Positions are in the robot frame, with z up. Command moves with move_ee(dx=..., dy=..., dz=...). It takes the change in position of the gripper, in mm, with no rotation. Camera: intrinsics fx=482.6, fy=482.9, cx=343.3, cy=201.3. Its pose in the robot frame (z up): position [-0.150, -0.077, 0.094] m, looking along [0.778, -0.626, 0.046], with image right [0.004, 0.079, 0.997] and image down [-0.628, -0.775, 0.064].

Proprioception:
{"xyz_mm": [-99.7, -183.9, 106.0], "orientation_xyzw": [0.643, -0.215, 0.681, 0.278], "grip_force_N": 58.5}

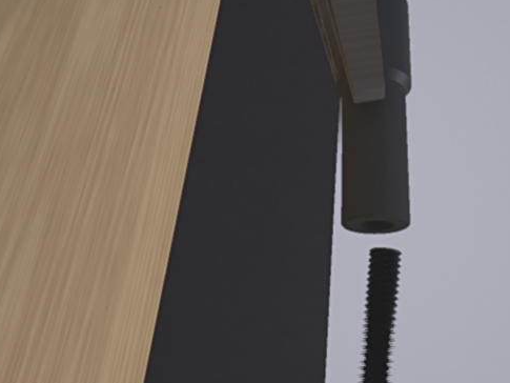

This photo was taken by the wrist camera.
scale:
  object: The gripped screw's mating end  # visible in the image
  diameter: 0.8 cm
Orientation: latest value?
[0.643, -0.215, 0.681, 0.278]

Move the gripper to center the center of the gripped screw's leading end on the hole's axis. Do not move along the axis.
move_ee(dx=-5.6, dy=8.5, dz=-3.6)

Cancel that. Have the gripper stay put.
move_ee(dx=0.0, dy=0.0, dz=0.0)
